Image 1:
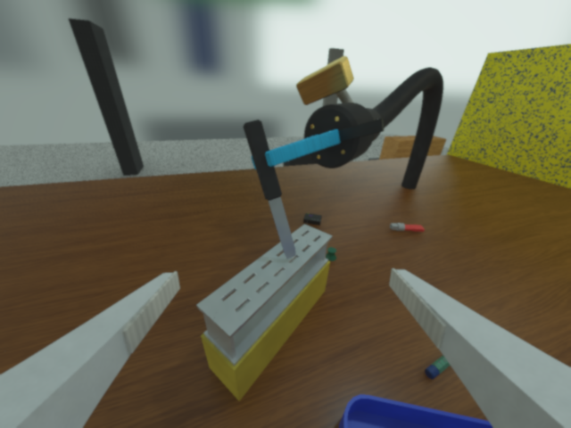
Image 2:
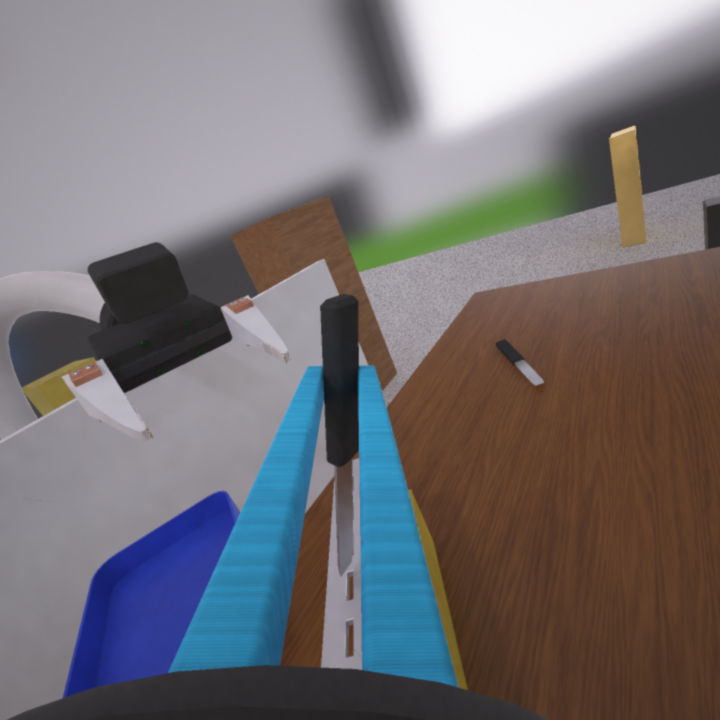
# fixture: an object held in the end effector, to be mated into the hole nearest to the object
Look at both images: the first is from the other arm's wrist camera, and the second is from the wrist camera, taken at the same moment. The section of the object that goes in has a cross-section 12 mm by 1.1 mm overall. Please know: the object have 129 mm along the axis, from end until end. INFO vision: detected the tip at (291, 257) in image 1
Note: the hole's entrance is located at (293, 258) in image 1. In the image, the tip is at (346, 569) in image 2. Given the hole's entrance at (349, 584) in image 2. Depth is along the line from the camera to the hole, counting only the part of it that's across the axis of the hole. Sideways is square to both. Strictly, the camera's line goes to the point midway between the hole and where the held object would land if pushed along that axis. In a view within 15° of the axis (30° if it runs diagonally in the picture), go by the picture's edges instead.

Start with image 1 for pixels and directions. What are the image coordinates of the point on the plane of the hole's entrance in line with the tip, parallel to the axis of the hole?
(291, 261)

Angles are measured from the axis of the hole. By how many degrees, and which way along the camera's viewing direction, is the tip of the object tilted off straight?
11° toward the camera

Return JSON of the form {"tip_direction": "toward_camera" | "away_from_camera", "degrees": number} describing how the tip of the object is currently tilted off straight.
{"tip_direction": "toward_camera", "degrees": 11}

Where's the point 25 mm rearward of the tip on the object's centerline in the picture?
(284, 234)

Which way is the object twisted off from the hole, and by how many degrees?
Clockwise, 30°

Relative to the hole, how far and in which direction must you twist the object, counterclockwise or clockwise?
Twist it 30° counterclockwise.

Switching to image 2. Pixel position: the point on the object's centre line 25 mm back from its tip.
(345, 527)

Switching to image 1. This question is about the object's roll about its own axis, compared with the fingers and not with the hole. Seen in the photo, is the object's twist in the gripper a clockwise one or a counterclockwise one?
It's a clockwise twist.

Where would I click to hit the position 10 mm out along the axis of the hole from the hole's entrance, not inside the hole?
(294, 251)

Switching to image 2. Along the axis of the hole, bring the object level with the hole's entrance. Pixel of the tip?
(350, 576)

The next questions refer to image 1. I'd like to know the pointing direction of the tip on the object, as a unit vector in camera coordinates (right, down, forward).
[0.26, 0.92, 0.30]

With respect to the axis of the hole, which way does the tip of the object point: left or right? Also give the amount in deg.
18° right

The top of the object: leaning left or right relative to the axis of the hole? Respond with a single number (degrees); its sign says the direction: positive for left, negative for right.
18

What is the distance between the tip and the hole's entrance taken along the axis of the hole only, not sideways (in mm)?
5.2

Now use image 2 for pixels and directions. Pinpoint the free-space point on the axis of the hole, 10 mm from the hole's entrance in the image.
(341, 570)

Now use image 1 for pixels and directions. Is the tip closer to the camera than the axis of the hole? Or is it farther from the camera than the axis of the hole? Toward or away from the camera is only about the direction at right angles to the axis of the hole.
Closer

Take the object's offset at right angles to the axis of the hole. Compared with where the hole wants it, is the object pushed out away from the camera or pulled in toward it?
Pulled in

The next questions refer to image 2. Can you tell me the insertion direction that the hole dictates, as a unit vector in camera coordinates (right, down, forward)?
[0.36, 0.86, 0.36]

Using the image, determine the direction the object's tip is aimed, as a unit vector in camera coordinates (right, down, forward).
[0.00, 0.93, 0.36]
